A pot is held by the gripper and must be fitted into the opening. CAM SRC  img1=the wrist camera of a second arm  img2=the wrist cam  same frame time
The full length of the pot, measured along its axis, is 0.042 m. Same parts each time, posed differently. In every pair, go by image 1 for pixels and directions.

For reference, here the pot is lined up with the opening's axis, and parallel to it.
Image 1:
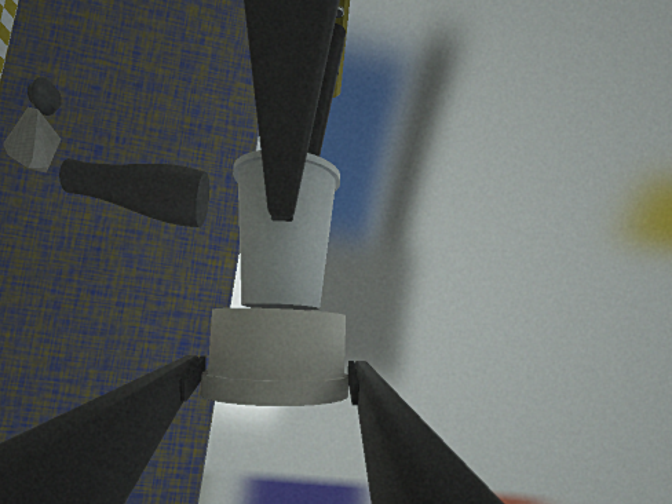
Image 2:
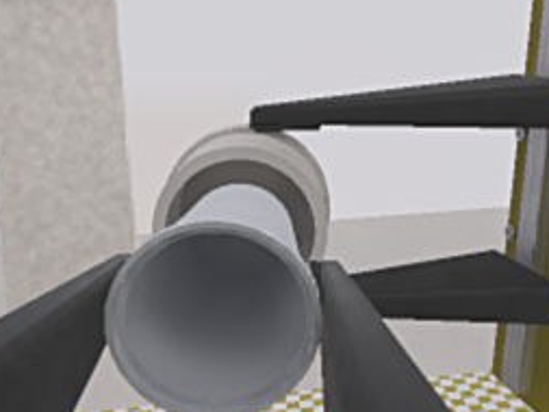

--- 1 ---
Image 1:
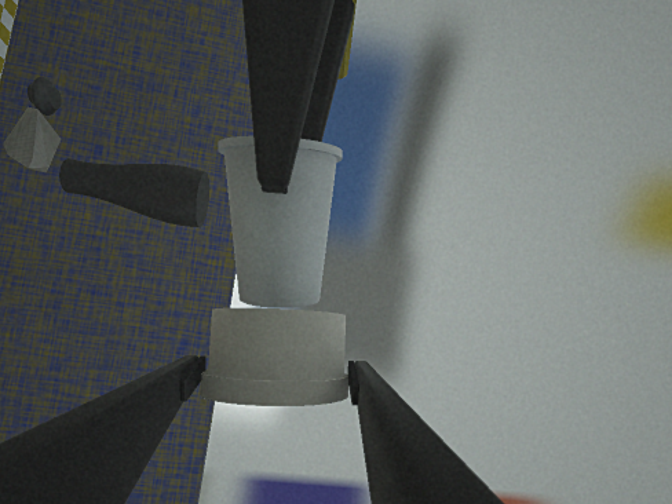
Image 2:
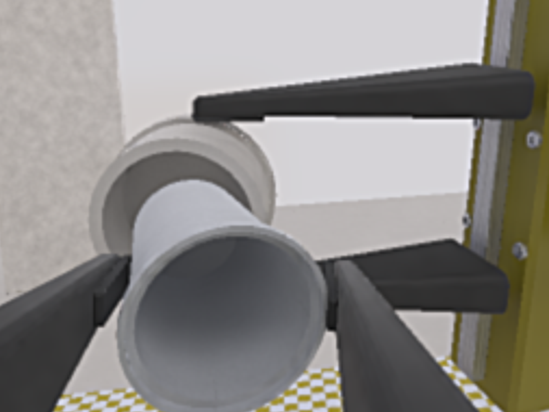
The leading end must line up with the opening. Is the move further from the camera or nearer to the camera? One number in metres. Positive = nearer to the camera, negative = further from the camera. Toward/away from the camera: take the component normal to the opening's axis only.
-0.003
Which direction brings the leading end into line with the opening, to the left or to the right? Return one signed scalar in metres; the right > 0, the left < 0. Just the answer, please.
0.000
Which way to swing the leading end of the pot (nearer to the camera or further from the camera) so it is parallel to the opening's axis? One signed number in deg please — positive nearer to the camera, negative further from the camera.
18
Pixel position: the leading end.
[279, 298]
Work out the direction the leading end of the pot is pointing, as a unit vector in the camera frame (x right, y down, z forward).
[-0.04, 0.98, 0.20]

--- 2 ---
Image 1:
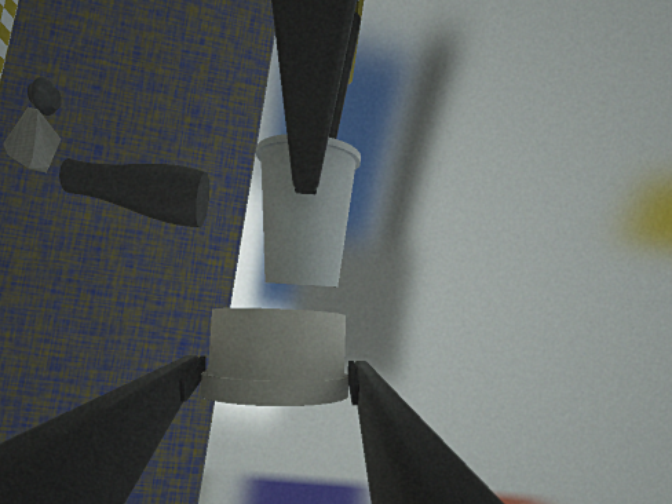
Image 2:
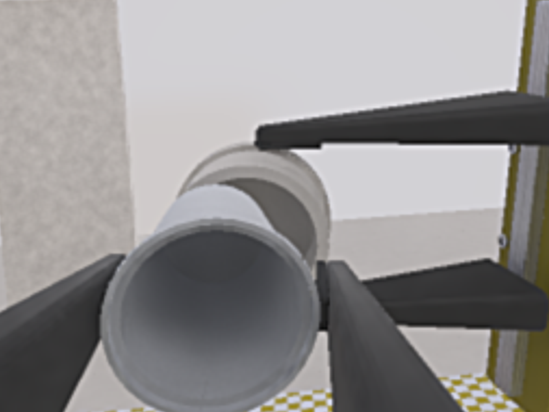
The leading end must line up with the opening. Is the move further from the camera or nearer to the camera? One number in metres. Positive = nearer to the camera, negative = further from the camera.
0.006
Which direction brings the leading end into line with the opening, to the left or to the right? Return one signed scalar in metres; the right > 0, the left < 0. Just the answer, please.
-0.006
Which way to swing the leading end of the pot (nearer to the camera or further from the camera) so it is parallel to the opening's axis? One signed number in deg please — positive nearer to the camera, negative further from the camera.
8
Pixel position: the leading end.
[301, 284]
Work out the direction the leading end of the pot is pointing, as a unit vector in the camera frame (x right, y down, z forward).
[-0.06, 1.00, 0.02]
